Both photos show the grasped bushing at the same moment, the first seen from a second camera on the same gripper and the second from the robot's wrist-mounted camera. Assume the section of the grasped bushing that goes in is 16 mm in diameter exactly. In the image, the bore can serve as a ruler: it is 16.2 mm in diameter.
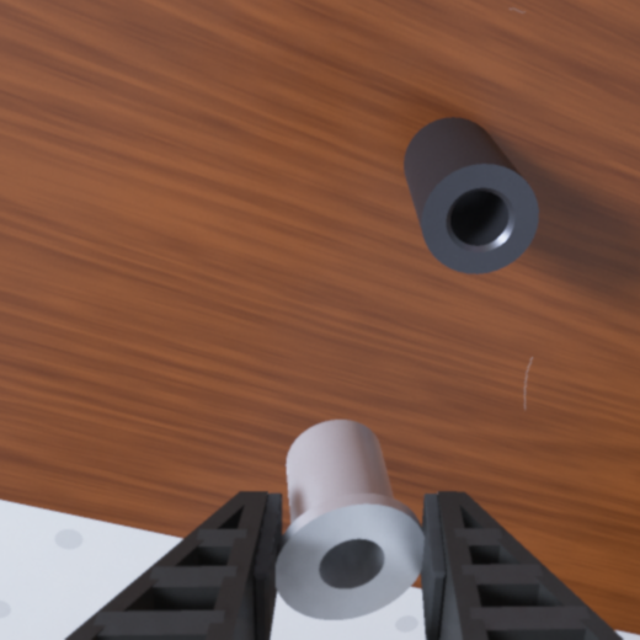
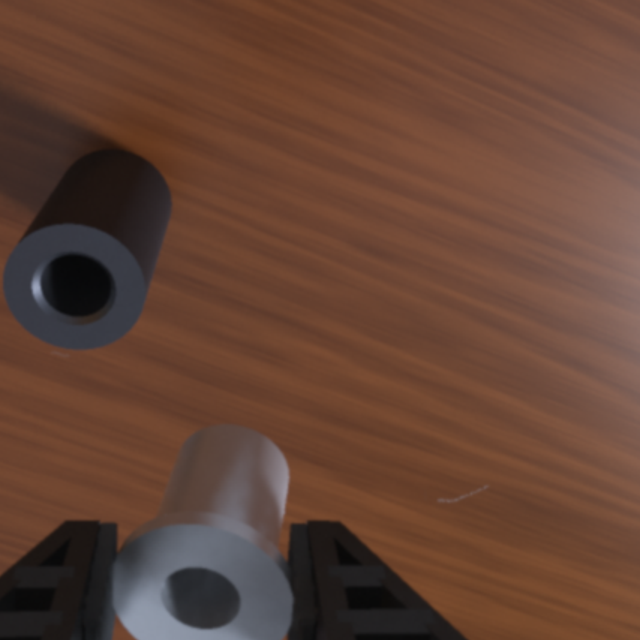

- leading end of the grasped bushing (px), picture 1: [334, 458]
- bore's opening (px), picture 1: [480, 220]
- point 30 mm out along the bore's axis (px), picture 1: [506, 270]
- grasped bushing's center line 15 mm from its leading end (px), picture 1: [346, 528]
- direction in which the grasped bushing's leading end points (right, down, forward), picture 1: [-0.23, -0.36, 0.90]
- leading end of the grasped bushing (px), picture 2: [231, 472]
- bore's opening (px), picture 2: [74, 288]
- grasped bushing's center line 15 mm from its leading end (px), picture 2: [211, 555]
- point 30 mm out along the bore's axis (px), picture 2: [38, 364]
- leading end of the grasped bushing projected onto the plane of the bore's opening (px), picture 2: [249, 243]
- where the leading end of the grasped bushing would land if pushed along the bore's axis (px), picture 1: [334, 266]
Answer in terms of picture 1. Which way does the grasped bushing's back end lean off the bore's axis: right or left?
right
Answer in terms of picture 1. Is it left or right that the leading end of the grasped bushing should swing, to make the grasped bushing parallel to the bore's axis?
right
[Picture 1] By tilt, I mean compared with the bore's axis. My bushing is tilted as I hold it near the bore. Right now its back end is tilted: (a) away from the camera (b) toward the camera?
a
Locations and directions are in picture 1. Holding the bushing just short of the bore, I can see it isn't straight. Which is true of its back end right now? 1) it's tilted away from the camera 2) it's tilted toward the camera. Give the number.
1
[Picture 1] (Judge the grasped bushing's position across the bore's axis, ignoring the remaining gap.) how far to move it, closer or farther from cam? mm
closer, 2.8 mm
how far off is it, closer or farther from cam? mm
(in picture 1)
farther, 2.8 mm
